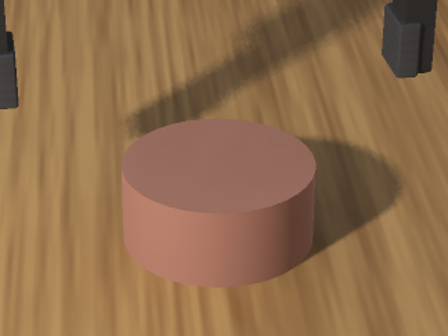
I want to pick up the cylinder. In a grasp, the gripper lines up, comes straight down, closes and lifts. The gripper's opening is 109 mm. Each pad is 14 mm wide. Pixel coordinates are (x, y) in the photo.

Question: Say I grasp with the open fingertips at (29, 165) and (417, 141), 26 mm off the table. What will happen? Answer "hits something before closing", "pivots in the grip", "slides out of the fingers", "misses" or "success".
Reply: misses
